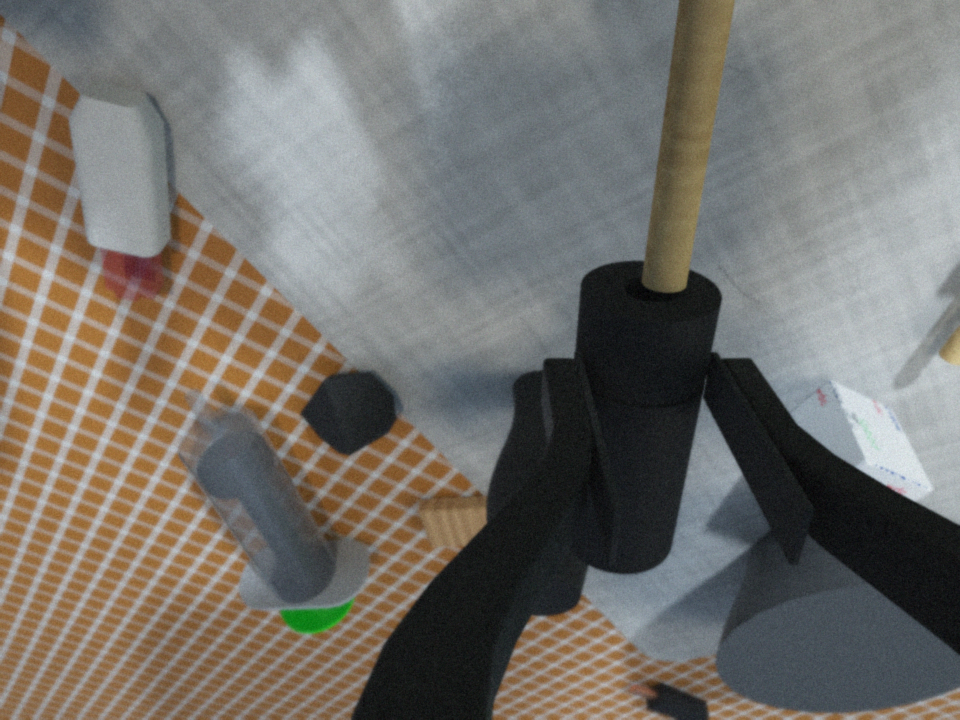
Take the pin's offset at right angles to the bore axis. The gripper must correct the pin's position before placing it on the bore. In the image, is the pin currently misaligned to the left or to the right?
To the right
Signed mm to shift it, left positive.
1.7 mm
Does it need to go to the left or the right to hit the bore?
left
